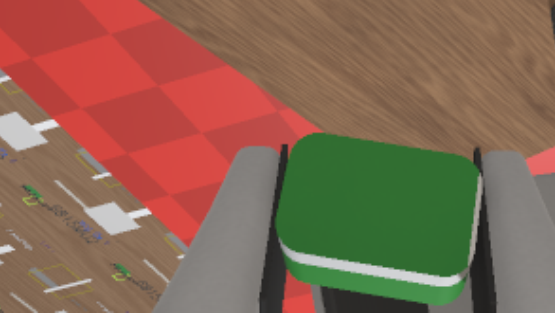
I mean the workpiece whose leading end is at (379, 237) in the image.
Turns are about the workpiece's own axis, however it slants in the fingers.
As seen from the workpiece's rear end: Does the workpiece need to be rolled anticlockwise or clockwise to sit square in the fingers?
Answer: Anticlockwise
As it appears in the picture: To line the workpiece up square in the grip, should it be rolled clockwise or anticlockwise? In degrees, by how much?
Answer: 8 deg anticlockwise
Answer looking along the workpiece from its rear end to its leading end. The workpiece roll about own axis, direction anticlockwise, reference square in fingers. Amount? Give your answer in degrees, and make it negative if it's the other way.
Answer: -8
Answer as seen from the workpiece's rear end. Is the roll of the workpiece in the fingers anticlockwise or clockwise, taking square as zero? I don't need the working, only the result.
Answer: Clockwise
